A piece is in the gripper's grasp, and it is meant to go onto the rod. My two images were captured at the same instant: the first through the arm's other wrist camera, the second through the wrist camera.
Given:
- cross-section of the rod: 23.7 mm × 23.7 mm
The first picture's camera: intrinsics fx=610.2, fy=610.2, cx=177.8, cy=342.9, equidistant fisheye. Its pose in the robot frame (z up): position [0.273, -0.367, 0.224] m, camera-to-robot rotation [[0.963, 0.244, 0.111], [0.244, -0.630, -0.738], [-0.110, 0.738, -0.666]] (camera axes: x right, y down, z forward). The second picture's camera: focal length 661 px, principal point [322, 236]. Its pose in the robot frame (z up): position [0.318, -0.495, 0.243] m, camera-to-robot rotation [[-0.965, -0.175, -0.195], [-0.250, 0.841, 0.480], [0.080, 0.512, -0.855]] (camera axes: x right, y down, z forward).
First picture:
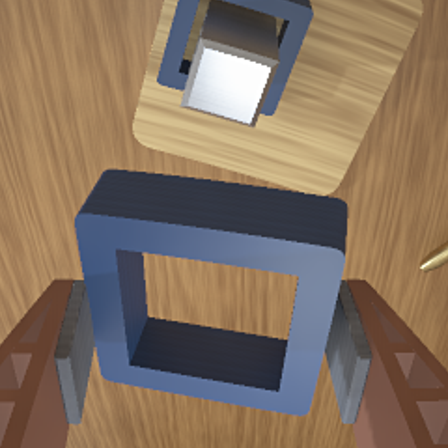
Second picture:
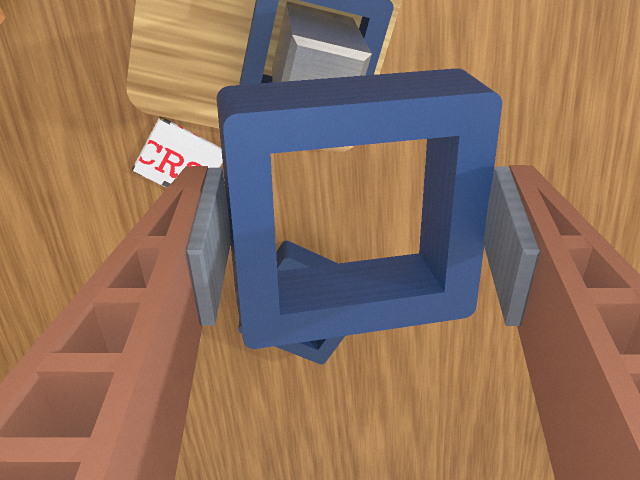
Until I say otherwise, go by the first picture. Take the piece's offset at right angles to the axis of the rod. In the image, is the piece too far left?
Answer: No
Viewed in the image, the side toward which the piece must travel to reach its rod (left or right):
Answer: Left
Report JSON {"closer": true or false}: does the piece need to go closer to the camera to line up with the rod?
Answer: {"closer": true}
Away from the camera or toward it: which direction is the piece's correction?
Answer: Toward the camera.
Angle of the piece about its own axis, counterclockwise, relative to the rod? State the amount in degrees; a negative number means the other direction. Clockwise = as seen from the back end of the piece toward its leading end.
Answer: 15
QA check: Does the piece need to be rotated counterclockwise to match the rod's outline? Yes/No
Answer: No
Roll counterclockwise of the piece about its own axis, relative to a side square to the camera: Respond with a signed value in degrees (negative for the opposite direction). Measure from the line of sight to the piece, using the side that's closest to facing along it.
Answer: 10
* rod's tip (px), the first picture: [228, 86]
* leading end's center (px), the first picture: [219, 274]
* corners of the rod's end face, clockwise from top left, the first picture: [204, 48], [271, 67], [250, 123], [187, 105]
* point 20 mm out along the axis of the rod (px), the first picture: [225, 116]
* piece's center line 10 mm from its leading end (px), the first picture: [208, 310]
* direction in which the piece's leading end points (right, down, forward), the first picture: [0.24, -0.73, 0.64]
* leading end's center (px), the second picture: [345, 193]
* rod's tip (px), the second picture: [322, 85]
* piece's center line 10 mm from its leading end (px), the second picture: [359, 218]
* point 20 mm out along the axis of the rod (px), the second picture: [328, 109]
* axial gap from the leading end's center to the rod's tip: 78.5 mm
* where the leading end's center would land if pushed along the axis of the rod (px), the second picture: [315, 68]
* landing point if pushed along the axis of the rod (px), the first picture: [234, 102]
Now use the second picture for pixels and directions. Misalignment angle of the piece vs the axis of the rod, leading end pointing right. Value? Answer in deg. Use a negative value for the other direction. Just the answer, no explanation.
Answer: -7
